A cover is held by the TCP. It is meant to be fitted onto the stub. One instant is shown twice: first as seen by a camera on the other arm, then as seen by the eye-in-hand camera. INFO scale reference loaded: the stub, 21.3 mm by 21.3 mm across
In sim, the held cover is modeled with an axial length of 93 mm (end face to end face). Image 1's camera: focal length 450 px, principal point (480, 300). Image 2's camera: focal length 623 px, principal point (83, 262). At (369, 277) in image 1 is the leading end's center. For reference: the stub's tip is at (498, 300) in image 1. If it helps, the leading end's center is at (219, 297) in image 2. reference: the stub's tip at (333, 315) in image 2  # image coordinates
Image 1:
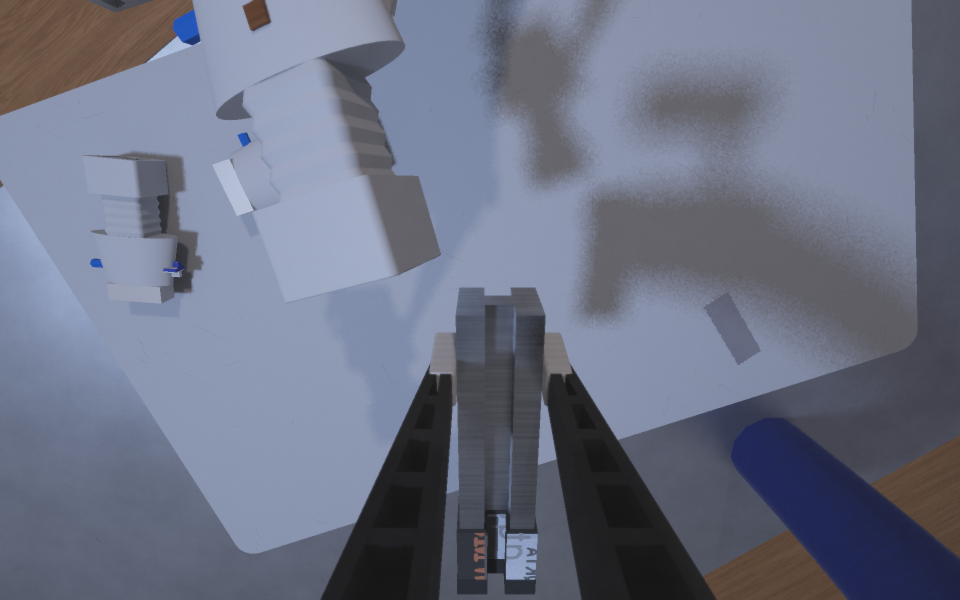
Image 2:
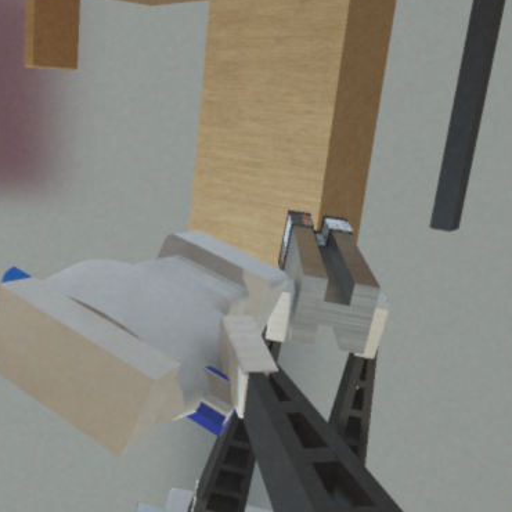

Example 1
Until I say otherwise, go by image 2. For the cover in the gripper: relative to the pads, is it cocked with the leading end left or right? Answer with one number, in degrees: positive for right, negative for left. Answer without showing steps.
30

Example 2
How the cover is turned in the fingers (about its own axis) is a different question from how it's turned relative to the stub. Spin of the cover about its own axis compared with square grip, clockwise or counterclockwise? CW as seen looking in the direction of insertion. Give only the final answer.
Clockwise

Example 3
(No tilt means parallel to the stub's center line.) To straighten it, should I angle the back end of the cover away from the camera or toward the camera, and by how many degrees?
Away from the camera, 12 degrees

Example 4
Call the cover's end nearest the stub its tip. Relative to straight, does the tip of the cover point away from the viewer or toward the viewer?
away

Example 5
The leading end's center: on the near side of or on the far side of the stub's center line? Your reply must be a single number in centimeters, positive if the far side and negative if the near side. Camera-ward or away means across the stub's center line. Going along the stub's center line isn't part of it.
-0.9

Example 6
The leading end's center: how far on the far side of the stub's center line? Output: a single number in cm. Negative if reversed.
-0.9

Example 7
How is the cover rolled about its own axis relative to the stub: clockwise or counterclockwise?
Clockwise
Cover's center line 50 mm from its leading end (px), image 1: (303, 75)
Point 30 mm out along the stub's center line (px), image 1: (500, 180)
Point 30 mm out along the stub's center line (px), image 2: (346, 357)
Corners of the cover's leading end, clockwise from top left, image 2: (195, 228), (291, 274), (244, 367), (155, 317)
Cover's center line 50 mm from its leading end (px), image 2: (154, 325)
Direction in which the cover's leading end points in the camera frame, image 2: [0.49, -0.08, 0.87]
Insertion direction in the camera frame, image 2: [0.26, -0.28, 0.92]
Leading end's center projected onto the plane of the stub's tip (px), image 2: (220, 291)
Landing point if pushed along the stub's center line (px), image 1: (370, 298)
